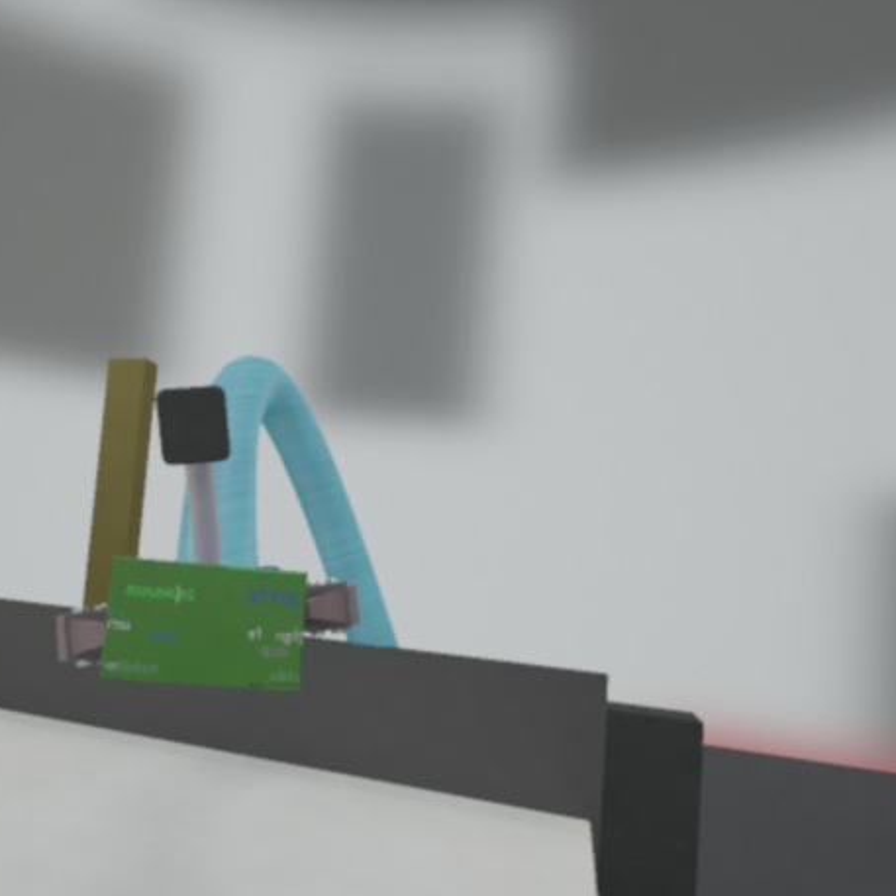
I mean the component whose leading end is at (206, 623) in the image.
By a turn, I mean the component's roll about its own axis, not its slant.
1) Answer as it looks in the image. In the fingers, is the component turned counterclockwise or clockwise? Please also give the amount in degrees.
Clockwise, 11°
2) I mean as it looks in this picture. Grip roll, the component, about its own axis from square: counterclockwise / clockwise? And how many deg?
Clockwise, 11°
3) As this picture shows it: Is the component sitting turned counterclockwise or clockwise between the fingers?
Clockwise
